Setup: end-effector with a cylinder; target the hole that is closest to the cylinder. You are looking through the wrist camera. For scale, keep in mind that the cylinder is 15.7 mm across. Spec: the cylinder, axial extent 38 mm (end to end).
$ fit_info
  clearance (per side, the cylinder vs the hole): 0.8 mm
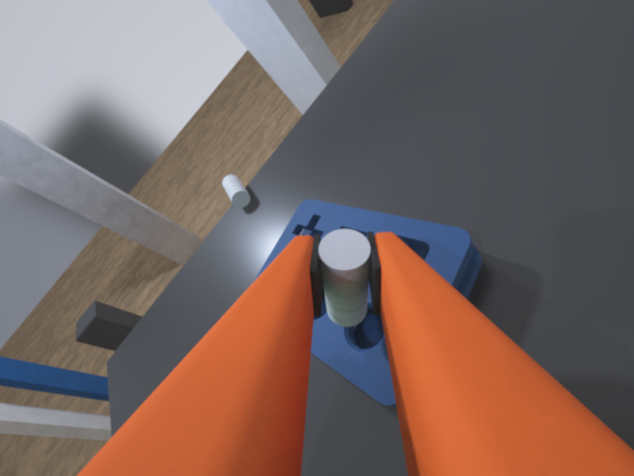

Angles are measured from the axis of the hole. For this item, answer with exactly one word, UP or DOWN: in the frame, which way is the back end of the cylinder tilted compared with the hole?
UP

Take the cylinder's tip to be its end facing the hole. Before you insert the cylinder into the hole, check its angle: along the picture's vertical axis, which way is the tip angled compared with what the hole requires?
Down
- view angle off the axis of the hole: 33.5°

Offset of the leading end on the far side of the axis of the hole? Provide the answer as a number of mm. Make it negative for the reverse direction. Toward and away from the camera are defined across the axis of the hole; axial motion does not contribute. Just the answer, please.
3.1
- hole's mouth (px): (364, 326)
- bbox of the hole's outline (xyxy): [346, 305, 384, 348]

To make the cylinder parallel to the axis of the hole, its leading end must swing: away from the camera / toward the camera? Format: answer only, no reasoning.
toward

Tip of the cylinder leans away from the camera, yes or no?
Yes
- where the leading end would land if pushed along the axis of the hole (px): (362, 317)
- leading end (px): (346, 307)
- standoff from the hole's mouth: 12.2 mm
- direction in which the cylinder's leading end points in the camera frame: [0.08, 0.66, 0.75]
